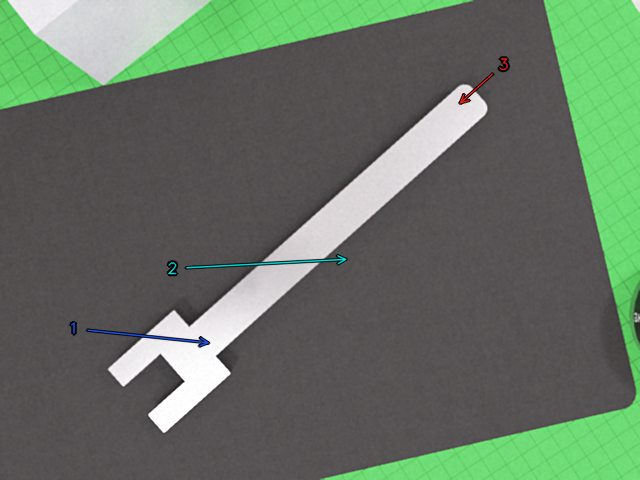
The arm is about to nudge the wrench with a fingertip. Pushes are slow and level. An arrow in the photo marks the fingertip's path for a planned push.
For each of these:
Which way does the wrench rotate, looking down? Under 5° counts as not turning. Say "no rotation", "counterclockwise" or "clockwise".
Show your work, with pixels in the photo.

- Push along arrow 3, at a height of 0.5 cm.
Center of mass: (292, 261)
Path: (492, 74) to (460, 102)
Looking along the push, its line passes 0.4 cm right of the center of mass.
That leaves almost no lever to turn it.
Answer: no rotation
